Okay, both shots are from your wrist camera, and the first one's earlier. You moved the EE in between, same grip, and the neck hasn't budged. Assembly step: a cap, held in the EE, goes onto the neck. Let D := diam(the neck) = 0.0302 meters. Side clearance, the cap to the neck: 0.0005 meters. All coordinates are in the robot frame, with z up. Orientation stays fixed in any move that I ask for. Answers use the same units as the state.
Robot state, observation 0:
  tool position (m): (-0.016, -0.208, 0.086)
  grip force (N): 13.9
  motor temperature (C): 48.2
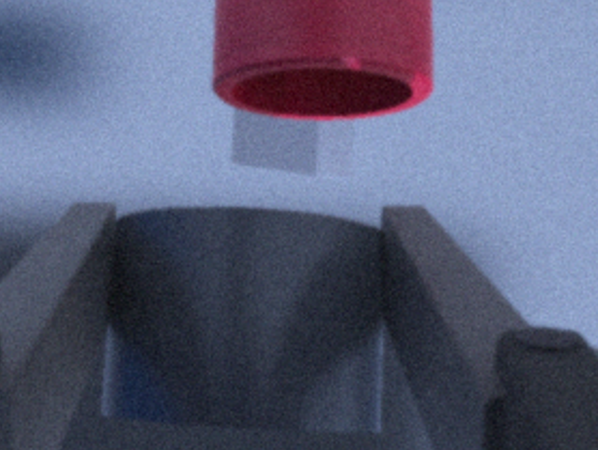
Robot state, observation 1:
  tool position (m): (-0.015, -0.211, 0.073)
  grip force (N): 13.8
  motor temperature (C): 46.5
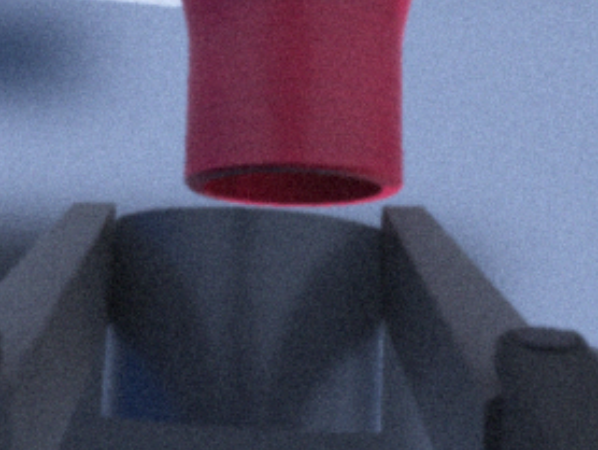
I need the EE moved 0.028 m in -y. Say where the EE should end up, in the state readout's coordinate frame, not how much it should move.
(-0.015, -0.239, 0.073)
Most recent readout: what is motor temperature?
46.5 C
